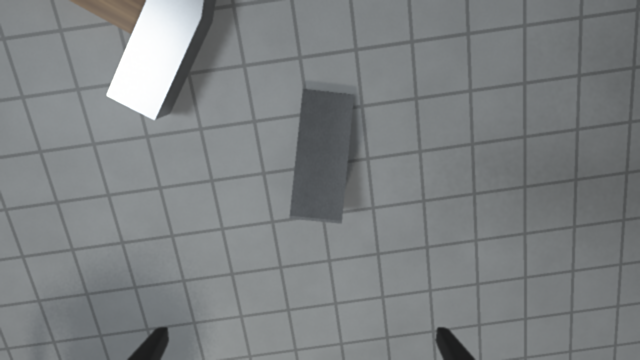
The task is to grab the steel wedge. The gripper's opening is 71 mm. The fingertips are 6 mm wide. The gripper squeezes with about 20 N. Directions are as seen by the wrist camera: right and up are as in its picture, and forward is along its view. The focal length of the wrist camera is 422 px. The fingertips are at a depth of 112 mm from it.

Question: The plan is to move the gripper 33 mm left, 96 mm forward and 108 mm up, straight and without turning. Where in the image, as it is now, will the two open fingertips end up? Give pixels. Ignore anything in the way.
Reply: (172, 41) and (317, 45)

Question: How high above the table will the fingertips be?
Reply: 65 mm

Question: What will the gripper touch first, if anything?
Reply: Nothing
